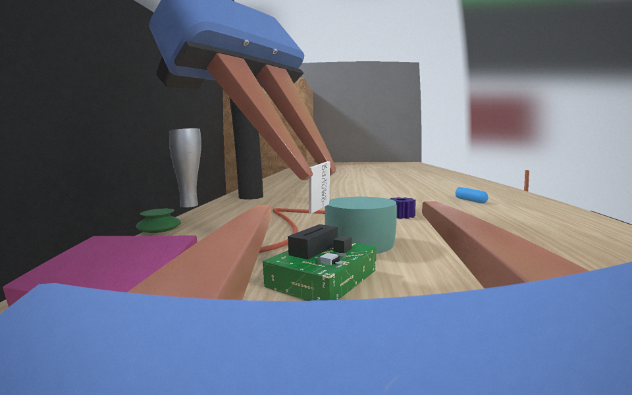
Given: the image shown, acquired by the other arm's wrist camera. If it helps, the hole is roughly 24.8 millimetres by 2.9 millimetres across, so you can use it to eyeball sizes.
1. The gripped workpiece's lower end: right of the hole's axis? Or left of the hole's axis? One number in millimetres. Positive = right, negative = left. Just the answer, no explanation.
4
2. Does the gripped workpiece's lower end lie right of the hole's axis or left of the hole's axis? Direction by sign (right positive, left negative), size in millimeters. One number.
4
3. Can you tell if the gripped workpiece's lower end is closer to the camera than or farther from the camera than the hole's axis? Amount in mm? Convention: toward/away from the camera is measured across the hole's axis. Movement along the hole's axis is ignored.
Can't tell exactly from this view: probably between 3 mm farther and 15 mm farther. A closer look or another angle would help.
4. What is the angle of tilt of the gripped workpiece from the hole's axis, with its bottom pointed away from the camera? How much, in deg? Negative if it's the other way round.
9
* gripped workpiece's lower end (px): (319, 208)
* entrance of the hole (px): (313, 231)
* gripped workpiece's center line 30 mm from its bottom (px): (319, 167)
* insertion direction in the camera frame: [0.02, 0.99, 0.16]
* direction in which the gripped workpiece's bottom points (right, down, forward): [-0.01, 0.95, 0.31]
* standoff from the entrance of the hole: 15 mm
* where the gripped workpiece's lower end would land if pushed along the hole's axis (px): (319, 228)
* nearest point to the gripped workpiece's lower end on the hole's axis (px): (313, 210)
